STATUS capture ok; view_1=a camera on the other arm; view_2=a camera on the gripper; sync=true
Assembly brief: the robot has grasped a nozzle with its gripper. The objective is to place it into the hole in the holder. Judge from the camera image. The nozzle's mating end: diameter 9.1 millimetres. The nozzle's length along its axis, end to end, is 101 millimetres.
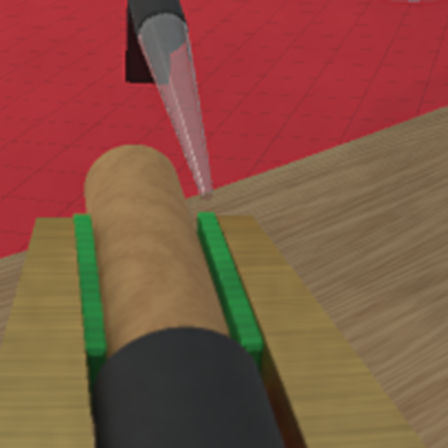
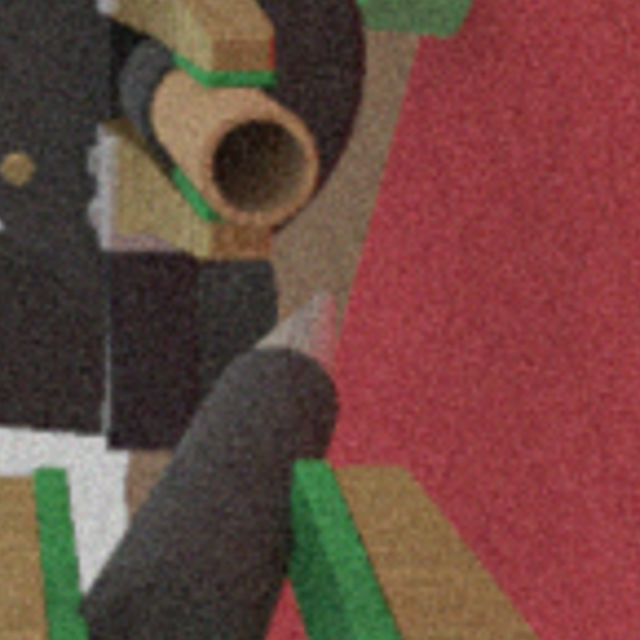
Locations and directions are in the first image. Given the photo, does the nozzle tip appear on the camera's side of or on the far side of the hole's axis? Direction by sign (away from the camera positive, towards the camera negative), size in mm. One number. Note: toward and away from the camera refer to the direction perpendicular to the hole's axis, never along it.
9.1

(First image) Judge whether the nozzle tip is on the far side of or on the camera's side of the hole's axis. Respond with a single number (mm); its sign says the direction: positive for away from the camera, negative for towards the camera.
9.1

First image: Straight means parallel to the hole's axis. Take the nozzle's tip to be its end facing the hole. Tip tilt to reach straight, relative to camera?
15.0° toward the camera.

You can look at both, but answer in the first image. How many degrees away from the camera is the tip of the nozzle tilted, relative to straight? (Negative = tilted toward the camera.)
15.0°
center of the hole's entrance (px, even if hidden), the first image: x=131, y=187
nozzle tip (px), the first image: x=207, y=196
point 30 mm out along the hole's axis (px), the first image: x=114, y=110
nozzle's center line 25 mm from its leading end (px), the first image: x=181, y=98
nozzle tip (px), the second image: x=325, y=299
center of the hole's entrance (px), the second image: x=258, y=166
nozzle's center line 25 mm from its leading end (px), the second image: x=302, y=350
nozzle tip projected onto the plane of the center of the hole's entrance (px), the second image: x=310, y=282
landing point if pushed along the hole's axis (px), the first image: x=217, y=222

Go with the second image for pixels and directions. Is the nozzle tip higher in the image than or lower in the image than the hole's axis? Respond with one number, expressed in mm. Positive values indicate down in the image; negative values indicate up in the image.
12.0
